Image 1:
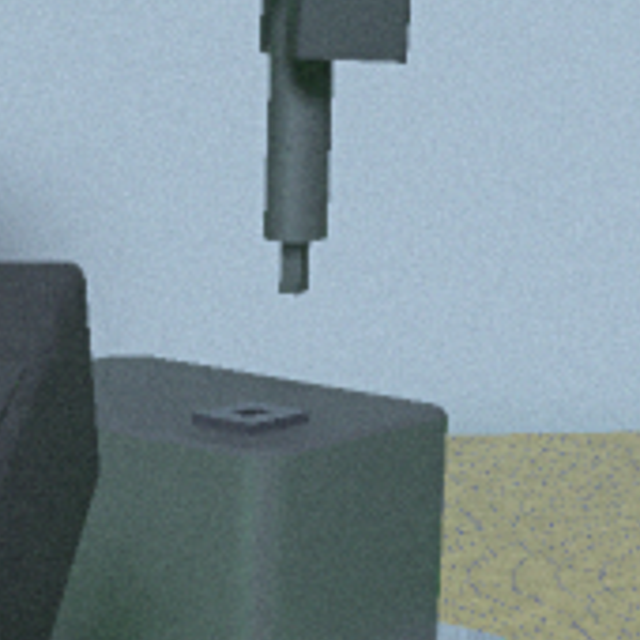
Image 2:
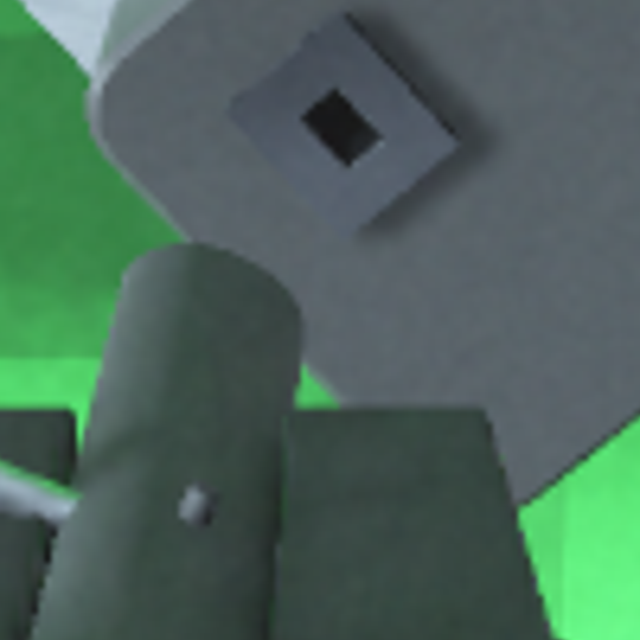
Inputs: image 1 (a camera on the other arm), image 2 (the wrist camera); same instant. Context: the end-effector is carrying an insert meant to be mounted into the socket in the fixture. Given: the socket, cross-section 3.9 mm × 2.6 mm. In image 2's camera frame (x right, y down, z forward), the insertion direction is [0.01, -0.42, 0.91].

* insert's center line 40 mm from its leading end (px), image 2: (162, 594)
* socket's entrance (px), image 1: (251, 412)
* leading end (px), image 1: (293, 292)
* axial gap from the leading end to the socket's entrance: 14.5 mm
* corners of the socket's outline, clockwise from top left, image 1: (231, 412), (254, 408), (271, 411), (248, 416)
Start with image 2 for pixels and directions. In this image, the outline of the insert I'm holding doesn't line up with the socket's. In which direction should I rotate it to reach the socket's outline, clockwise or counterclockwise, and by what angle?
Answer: Clockwise, 25.0°.
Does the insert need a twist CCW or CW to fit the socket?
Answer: It needs a 25.0° twist CW.
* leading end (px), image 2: (219, 272)
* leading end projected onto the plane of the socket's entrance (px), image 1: (288, 422)
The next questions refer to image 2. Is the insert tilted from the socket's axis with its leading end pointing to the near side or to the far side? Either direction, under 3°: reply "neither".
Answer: neither
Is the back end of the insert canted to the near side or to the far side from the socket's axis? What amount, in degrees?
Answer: near side, 0.4°
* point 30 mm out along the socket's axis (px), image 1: (262, 147)
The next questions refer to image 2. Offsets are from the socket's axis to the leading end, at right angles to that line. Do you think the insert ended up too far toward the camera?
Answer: No
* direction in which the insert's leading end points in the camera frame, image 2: [0.01, -0.41, 0.91]
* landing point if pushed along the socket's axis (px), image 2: (233, 183)
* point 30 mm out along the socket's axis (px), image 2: (330, 319)
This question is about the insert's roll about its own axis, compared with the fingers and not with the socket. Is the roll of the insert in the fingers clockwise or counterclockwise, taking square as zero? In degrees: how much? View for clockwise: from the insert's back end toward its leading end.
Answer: clockwise, 23.7°
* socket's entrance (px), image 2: (342, 129)
